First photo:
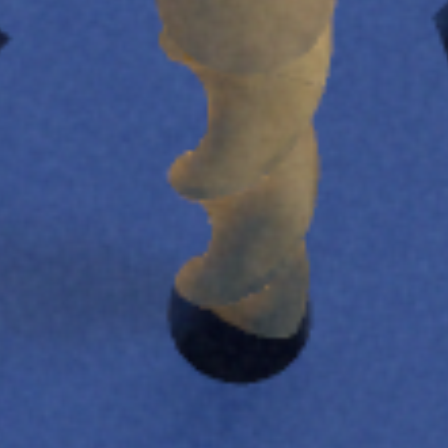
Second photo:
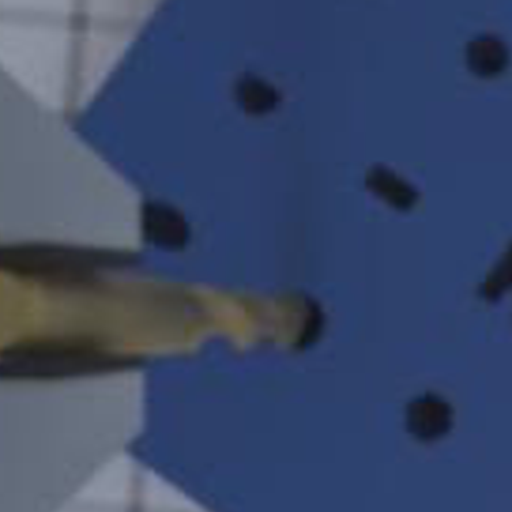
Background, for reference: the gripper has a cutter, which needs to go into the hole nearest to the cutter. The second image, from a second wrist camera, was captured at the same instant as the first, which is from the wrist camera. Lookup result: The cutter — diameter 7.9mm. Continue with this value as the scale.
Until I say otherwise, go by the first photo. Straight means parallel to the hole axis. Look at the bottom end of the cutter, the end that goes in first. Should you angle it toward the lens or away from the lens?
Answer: toward
